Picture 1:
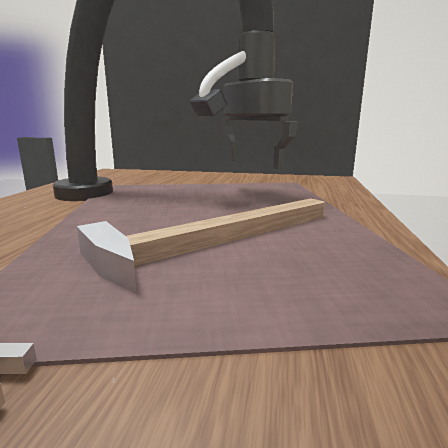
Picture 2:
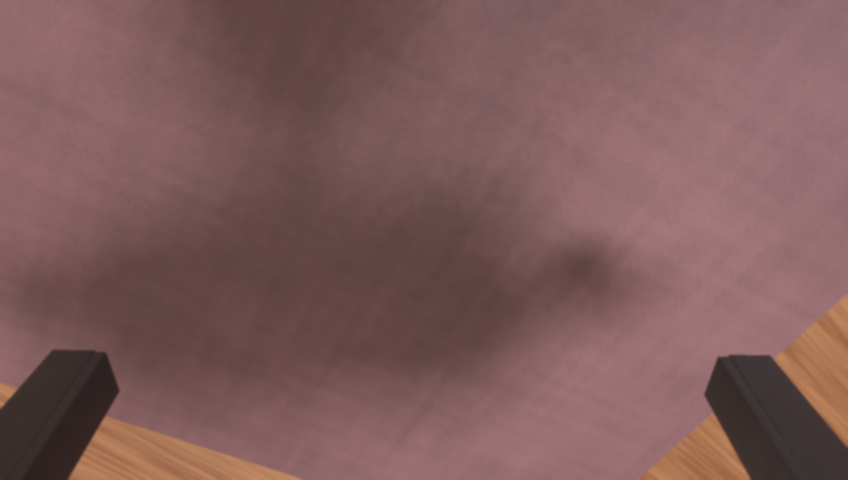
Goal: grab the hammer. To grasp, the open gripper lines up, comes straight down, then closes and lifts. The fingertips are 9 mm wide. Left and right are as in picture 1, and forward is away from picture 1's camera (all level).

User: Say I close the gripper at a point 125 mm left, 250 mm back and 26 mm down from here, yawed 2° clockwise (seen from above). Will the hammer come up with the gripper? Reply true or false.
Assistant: false

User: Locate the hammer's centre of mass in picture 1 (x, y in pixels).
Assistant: (130, 246)
